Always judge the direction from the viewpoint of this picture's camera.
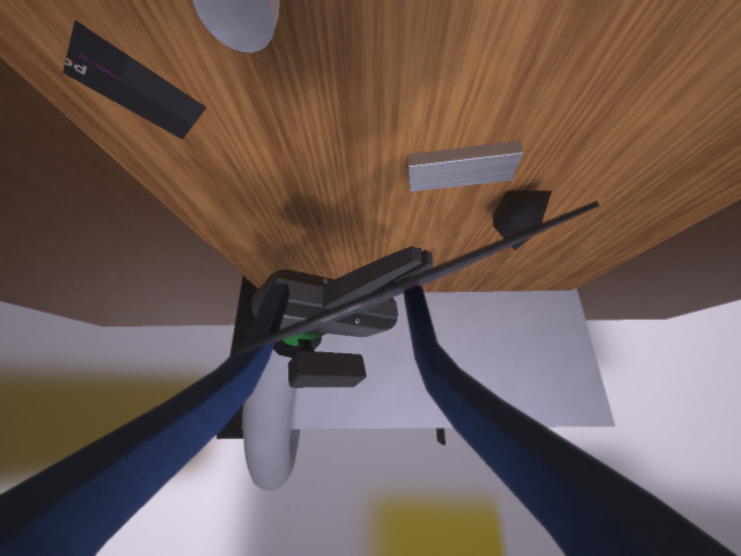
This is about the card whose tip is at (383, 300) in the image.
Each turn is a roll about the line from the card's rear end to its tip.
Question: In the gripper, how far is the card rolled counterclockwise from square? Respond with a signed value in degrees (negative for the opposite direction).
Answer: 22
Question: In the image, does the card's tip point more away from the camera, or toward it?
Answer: away
